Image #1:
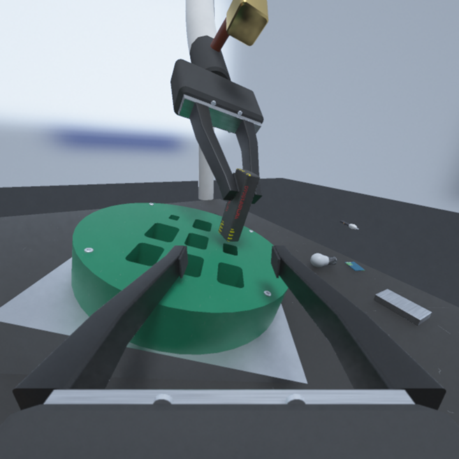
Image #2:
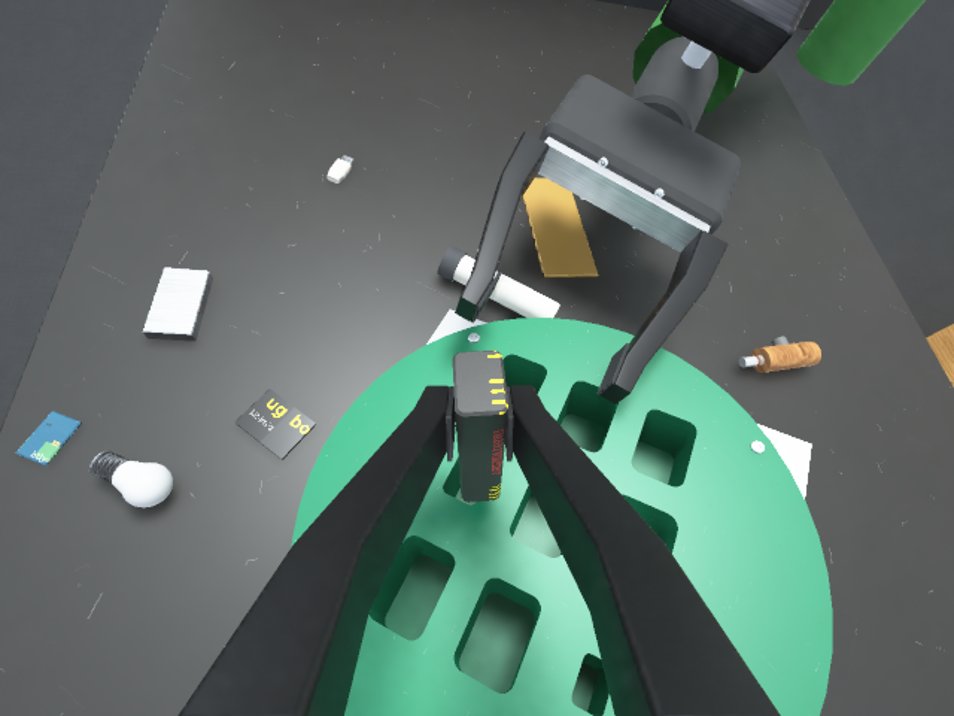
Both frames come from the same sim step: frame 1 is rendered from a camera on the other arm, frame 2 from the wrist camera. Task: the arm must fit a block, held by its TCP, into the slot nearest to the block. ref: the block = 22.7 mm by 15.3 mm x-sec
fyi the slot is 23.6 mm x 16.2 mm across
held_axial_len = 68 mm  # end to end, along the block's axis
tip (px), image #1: (228, 236)
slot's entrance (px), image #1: (230, 249)
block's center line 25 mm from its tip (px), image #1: (234, 214)
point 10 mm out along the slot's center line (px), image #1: (232, 240)
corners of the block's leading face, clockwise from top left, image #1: (218, 231), (228, 231), (238, 241), (227, 241)
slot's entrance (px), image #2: (469, 474)
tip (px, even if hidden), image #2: (479, 474)
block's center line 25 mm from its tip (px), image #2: (479, 446)
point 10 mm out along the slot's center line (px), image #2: (468, 465)
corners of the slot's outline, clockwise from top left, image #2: (465, 443), (498, 458), (474, 507), (440, 490)
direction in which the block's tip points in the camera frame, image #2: [0.00, 0.60, 0.80]
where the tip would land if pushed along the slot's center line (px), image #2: (479, 485)
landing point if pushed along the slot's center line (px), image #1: (224, 246)
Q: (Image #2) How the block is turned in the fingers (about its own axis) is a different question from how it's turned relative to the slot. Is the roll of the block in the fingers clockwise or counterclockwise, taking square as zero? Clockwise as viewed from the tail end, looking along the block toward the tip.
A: counterclockwise
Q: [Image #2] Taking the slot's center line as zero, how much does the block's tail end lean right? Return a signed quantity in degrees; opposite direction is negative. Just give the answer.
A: 2
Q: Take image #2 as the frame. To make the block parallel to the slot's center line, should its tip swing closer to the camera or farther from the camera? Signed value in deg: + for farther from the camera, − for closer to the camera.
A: 2
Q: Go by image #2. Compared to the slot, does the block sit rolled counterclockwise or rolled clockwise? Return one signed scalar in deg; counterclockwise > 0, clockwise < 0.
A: 30
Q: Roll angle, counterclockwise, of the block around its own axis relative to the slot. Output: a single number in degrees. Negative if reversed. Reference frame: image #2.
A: 30
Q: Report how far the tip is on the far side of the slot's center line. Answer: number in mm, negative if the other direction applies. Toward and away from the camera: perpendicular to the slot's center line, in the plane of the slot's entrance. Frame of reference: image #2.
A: -5.1
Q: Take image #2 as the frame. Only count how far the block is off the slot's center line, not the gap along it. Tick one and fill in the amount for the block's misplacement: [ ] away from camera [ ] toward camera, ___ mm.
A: Toward camera, 5.1 mm
